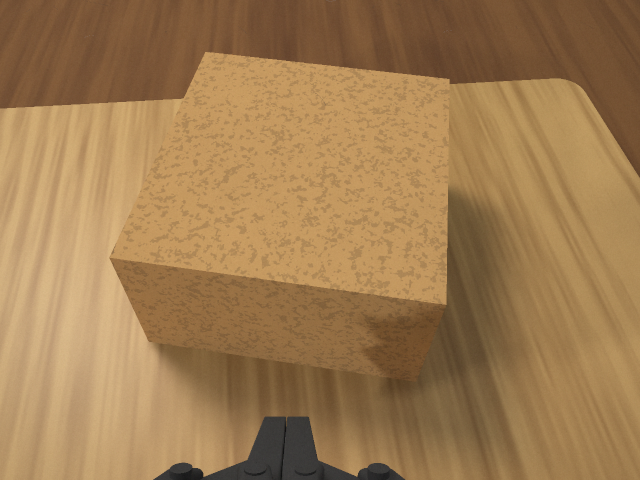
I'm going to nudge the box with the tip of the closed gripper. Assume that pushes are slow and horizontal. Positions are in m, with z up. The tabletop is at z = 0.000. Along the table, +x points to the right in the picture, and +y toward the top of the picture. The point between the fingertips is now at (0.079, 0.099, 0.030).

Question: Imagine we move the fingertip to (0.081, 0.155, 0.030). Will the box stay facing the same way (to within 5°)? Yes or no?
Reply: Yes

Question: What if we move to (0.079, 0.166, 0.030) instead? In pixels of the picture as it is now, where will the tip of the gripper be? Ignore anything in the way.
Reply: (293, 252)

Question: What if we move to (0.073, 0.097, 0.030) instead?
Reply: (260, 460)
